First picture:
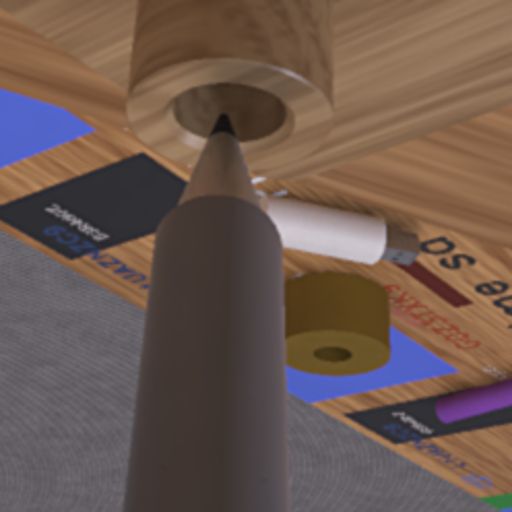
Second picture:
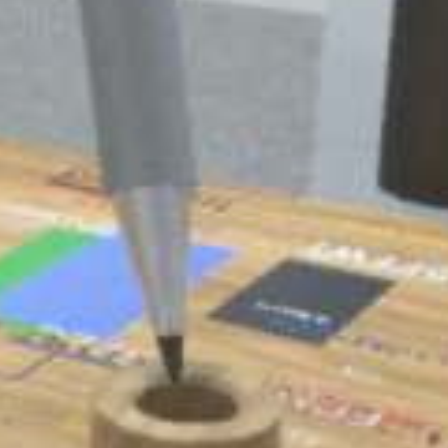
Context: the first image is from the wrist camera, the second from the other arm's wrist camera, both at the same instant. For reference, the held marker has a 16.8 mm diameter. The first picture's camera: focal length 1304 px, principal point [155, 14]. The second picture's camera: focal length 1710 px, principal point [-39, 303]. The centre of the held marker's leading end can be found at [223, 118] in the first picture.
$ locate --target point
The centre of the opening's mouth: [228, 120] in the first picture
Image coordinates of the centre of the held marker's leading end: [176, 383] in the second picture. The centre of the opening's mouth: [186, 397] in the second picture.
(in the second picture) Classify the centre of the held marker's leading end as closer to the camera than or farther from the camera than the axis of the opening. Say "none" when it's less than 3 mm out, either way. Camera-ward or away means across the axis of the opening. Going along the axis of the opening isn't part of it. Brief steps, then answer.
The second picture: leading end at [176, 383], opening at [186, 397]
The first picture: leading end at [223, 118], opening at [228, 120]
Let g be the gap along the axis, d the offset away from the second picture's camera, and s the offset to the right in the second picture
s ≈ -1.9 mm
In the second picture it looks 2.3 mm out along the axis: 0.91 g + 0.42 d = 2.3
In the first picture it looks -0.3 mm out along the axis: 0.85 g - 0.48 d + 0.23 s = -0.3
Solving: g = 1.5 mm, d = 2.3 mm
Answer: none
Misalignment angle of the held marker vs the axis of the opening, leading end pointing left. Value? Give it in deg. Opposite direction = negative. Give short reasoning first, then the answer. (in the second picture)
Leading end at [176, 383]
50 mm back along its center line: [139, 96]
If it were straight, that would be at [193, 99]
The difference has a component of 56.4 px left
At about 6.05 px/mm, that's 56.4 / 6.05 = 9.3 mm
Its tail end leans asin(9.3 / 50) = 11° that way, so its leading end points right
Answer: -11
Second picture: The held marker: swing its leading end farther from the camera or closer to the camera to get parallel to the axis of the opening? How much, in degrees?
farther, 25 degrees
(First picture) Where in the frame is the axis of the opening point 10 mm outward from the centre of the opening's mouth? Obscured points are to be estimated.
[225, 176]
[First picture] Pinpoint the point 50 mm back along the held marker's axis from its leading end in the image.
[214, 333]
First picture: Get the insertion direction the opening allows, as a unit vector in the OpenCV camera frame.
[0.08, -0.80, 0.60]
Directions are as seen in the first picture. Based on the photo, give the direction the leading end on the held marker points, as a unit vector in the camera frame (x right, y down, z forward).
[0.07, -0.44, 0.90]
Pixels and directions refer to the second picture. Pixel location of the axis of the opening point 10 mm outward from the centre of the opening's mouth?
[190, 343]
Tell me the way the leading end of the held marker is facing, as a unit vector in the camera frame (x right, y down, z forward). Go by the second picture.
[0.12, 0.99, -0.07]
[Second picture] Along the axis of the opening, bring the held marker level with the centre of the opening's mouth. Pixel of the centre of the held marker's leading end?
[175, 391]
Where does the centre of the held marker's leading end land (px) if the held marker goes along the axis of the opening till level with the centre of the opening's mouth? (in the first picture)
[224, 110]
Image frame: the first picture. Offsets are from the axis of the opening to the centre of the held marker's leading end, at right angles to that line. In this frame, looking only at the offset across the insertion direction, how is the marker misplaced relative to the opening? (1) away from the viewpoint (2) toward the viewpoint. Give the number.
2
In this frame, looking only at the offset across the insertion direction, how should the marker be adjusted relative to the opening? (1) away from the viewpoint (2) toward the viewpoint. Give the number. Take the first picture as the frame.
1
